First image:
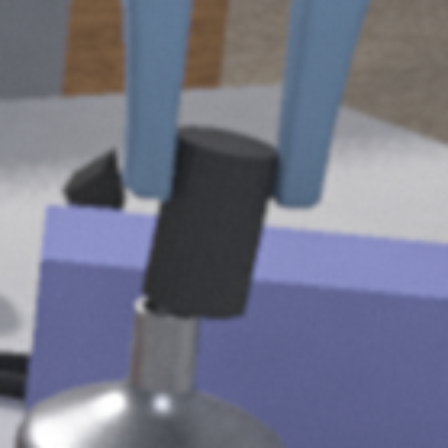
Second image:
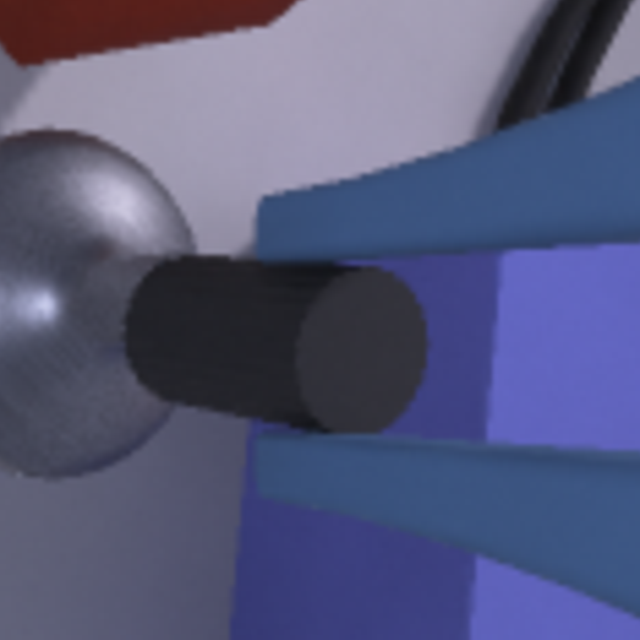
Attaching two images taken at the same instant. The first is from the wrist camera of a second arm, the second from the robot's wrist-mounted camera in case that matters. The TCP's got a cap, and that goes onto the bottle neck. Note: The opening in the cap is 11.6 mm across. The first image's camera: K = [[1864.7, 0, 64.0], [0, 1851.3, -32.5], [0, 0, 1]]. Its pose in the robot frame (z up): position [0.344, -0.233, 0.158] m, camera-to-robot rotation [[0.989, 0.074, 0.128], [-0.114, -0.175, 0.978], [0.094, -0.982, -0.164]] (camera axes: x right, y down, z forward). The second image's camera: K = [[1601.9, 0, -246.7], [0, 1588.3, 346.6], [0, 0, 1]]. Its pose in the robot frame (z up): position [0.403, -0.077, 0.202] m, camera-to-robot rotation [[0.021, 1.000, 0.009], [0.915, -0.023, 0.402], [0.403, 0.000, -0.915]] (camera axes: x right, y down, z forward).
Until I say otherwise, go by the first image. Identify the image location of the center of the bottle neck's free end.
[168, 306]
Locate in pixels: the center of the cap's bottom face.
[193, 299]
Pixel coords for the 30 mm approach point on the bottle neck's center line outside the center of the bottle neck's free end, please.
[189, 117]
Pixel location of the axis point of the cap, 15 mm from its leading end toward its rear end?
[213, 206]
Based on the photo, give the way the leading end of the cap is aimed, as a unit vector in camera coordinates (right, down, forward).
[-0.19, 0.97, 0.15]
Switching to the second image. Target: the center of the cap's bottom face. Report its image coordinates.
[184, 328]
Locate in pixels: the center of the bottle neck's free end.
[184, 298]
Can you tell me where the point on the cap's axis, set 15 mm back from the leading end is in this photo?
[284, 342]
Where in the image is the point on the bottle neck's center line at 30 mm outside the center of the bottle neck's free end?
[398, 289]
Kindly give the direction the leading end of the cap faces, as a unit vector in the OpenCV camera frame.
[-0.41, -0.10, 0.91]
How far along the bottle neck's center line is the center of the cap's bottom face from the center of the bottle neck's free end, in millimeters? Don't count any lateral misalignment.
2 mm
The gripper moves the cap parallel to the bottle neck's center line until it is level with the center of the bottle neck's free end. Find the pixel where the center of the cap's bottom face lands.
[174, 328]
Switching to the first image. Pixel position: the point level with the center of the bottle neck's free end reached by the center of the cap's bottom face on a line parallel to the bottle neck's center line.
[191, 311]
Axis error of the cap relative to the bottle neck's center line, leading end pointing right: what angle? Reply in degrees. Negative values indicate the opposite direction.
-6
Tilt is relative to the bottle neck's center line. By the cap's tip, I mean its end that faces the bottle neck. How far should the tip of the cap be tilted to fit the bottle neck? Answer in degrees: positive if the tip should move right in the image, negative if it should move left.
+6°
